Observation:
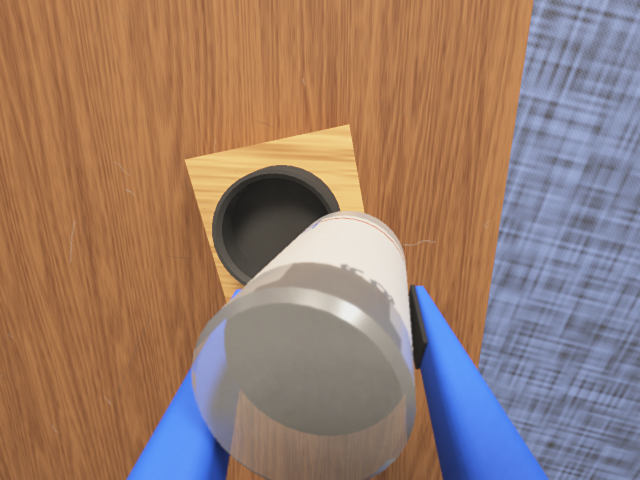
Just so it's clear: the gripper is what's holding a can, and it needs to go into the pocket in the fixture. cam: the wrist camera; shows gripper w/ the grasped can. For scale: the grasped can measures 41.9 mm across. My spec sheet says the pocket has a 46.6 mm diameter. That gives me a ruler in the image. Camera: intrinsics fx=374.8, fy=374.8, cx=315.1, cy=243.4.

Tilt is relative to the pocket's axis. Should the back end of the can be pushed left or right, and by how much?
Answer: Right, 7°
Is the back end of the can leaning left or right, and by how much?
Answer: Left, 7°
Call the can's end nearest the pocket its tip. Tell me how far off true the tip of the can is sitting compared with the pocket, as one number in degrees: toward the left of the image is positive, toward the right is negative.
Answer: -7°
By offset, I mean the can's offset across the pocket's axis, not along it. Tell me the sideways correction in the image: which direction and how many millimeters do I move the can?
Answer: Left, 31.0 mm
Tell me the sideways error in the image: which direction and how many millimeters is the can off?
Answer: Right, 31.0 mm
